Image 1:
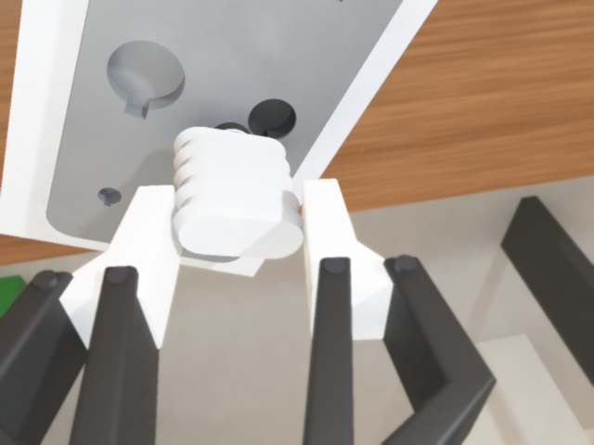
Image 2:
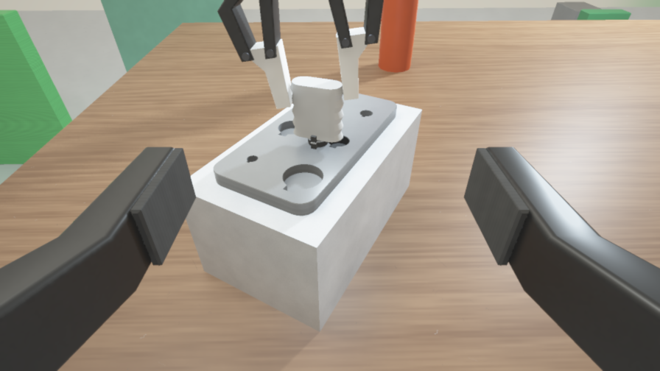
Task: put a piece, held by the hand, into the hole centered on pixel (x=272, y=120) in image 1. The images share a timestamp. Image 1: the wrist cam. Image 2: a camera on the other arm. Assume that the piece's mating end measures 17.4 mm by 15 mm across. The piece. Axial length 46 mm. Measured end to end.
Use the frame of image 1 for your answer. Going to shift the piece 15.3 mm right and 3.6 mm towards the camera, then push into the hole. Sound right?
No. Turn the piece 9.9° clockwise, as seen from its tail end. Then make that move, and push it straight in.
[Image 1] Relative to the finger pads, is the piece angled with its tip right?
No
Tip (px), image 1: [229, 140]
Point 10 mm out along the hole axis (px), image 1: [276, 137]
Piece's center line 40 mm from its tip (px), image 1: [241, 223]
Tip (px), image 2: [318, 142]
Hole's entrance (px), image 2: [338, 140]
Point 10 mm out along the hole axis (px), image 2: [338, 128]
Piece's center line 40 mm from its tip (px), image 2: [317, 90]
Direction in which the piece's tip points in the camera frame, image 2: [0.00, 0.78, 0.62]
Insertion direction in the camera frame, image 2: [0.00, 0.78, 0.63]
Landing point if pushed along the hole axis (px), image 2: [318, 144]
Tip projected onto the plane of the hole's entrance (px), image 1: [229, 137]
